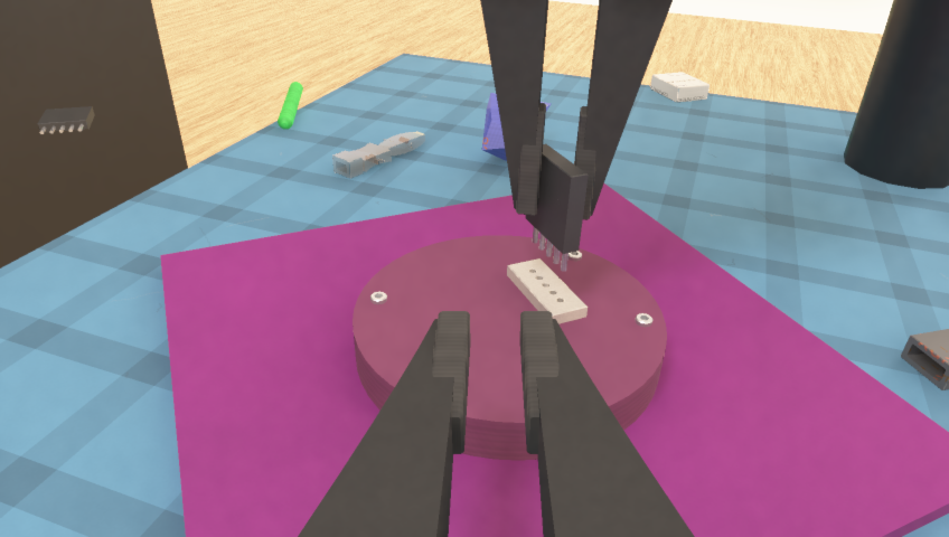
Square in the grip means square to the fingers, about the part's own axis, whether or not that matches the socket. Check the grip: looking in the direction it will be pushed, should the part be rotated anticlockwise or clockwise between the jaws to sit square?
It should be rotated clockwise between the jaws.
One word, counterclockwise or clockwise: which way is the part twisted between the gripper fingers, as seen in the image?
counterclockwise
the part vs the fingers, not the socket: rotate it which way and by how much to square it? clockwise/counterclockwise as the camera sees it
clockwise, 32°
